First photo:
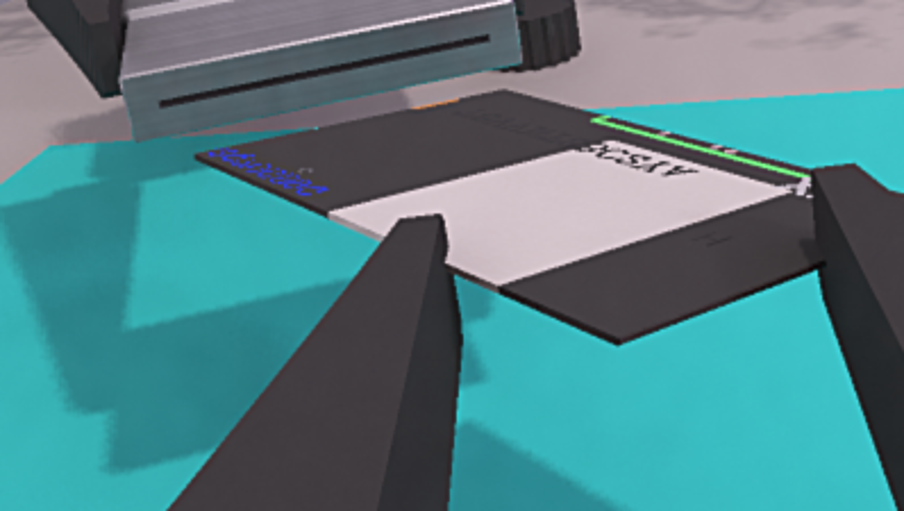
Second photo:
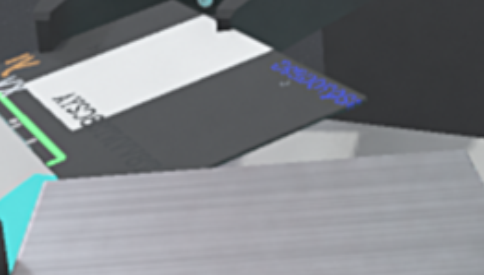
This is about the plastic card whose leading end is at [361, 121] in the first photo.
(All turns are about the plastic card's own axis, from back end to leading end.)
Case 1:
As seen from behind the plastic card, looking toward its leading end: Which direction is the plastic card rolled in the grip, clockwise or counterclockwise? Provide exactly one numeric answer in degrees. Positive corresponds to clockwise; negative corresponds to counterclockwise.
8

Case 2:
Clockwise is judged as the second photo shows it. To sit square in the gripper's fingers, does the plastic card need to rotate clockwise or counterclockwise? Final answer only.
Clockwise

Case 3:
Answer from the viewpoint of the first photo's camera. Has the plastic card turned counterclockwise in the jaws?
No

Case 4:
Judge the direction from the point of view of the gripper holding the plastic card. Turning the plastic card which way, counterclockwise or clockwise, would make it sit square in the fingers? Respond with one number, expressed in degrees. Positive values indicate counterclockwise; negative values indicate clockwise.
8
